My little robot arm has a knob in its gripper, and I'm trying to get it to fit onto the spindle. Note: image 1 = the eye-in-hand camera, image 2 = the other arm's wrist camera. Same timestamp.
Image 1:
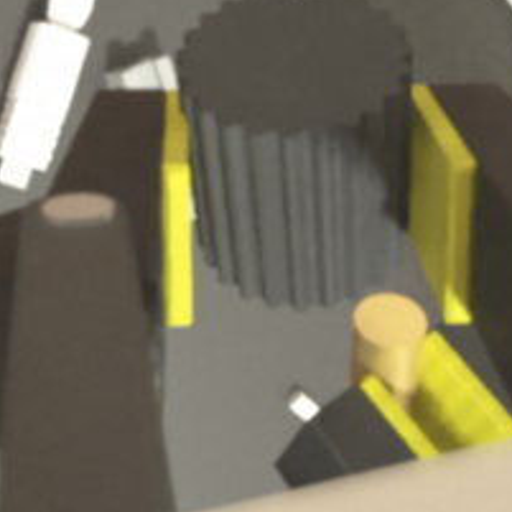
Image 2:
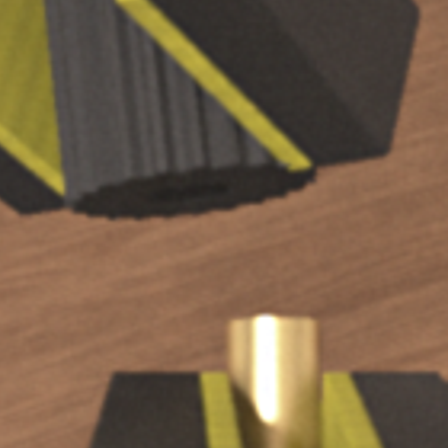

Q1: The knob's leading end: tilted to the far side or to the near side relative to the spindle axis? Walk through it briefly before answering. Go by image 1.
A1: If it were straight, the knob would be seen about 46° from end-on
It's seen about 42° from end-on
Its tail end leans 46 - 42 = 4° to the near side, so its leading end points to the far side
So: Far side
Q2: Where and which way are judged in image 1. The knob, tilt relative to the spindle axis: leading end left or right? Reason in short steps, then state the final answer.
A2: Leading end at [303, 228]
20 mm back along its center line: [293, 68]
If it were straight, that would be at [312, 57]
The difference has a component of 17.9 px left
At about 11.87 px/mm, that's 17.9 / 11.87 = 1.5 mm
Its tail end leans asin(1.5 / 20) = 4° that way, so its leading end points right
So: Right
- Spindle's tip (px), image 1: [390, 320]
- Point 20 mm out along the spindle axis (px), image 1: [408, 166]
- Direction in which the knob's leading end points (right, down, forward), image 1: [0.12, 0.76, 0.64]
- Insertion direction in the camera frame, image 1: [0.03, 0.80, 0.60]
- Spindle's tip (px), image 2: [273, 323]
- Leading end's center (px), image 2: [191, 193]
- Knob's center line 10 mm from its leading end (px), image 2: [177, 70]
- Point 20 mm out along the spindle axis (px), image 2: [270, 58]
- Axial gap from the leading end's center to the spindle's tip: 11.0 mm
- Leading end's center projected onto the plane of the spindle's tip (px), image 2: [192, 333]
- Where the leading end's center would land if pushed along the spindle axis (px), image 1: [298, 308]
